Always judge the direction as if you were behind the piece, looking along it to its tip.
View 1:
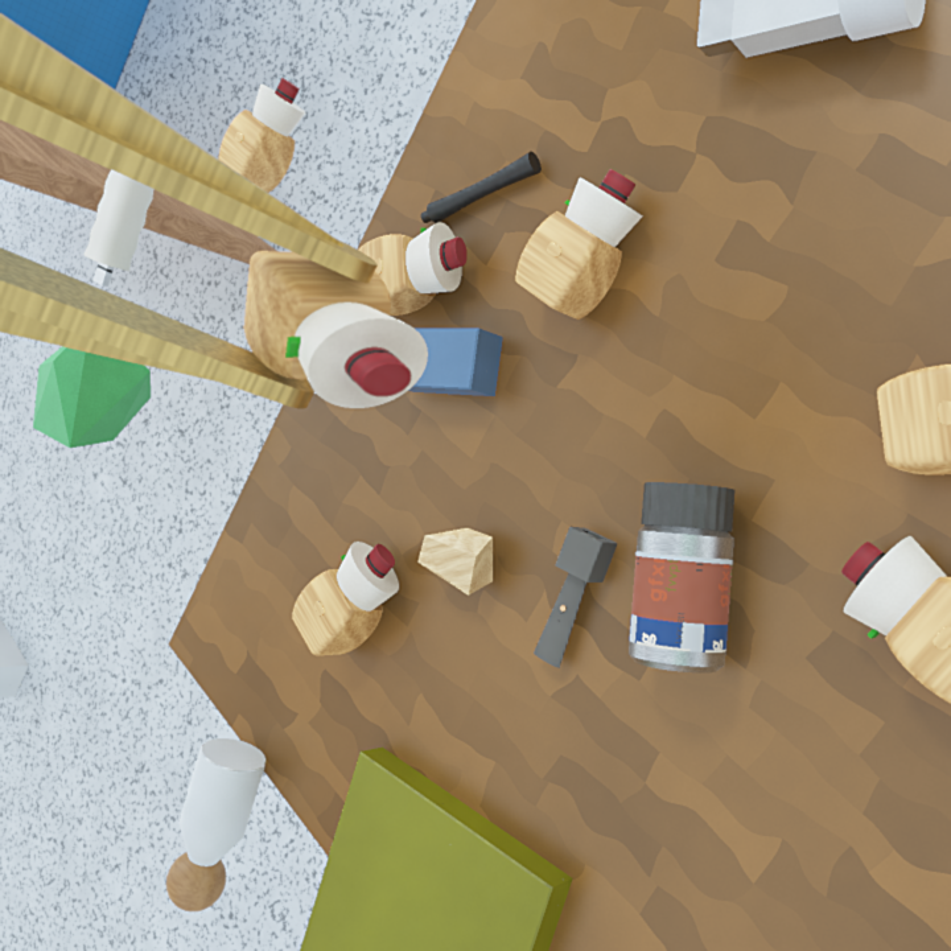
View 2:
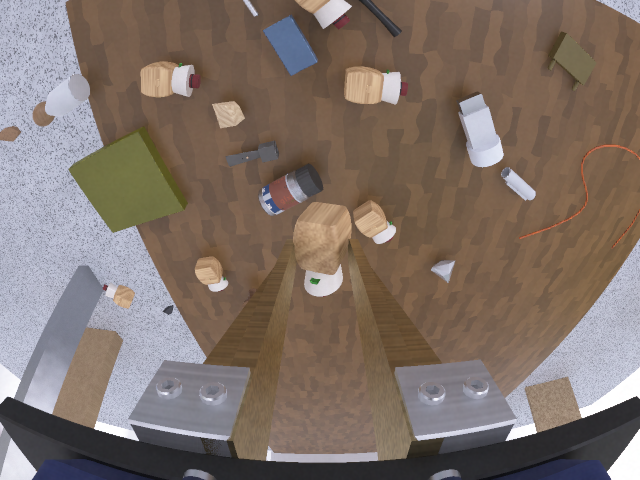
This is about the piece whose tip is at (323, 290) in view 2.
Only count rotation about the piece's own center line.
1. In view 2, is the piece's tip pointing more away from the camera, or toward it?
Away

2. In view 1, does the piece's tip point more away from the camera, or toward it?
Toward

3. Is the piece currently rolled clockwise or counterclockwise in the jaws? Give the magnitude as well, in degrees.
20 deg clockwise
